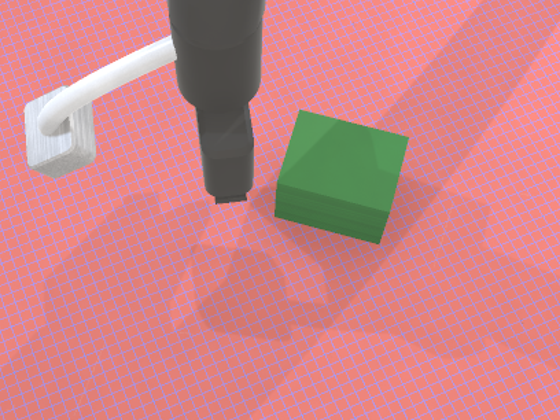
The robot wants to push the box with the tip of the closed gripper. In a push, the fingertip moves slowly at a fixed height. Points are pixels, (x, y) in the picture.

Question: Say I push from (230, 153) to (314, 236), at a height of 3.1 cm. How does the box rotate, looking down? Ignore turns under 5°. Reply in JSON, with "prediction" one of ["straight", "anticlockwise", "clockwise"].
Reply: {"prediction": "anticlockwise"}
